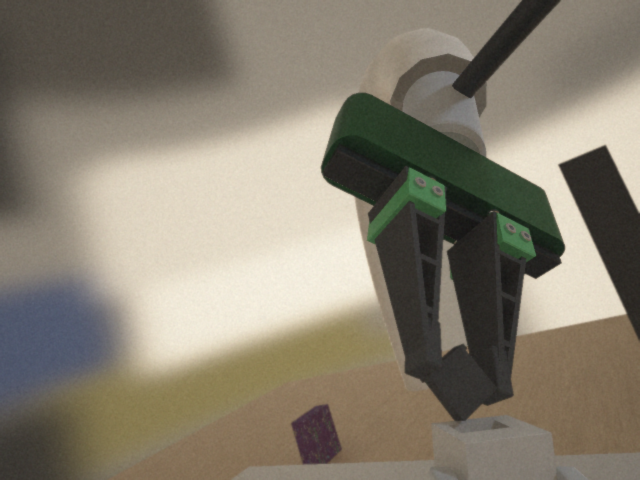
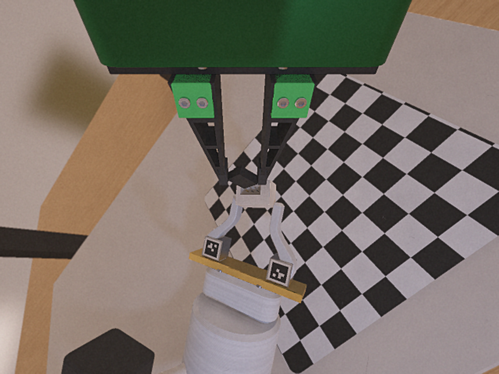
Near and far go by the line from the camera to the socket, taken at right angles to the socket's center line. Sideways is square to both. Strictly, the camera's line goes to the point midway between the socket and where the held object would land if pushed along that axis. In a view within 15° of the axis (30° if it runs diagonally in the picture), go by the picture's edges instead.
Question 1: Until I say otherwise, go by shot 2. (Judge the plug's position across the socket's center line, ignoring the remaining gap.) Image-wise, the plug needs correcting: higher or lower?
Lower
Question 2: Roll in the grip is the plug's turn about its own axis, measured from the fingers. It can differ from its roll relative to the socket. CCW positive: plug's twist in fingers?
-21°
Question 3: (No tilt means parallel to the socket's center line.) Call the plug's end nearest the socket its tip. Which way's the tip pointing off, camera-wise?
Toward the camera.
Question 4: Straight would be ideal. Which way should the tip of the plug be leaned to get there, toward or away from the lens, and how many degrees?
Away from the lens, 35°
